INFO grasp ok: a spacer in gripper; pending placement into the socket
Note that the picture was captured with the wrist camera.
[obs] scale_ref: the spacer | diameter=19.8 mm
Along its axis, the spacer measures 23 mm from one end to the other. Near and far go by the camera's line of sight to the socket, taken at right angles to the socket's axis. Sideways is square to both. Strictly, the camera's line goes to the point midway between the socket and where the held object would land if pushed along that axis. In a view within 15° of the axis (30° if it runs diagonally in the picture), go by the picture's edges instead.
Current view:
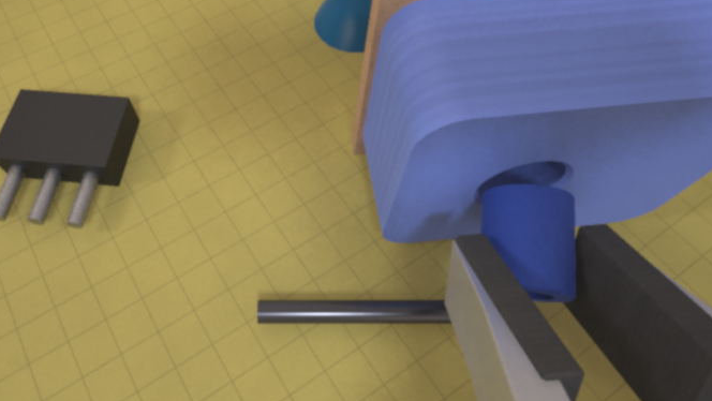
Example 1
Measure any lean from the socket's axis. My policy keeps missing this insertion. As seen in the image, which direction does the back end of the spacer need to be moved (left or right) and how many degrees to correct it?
Right, 19 degrees
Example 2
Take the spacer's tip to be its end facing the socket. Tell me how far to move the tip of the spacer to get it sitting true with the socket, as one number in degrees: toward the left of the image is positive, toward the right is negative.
19°
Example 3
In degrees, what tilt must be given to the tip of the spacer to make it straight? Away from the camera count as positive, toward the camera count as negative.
+2°
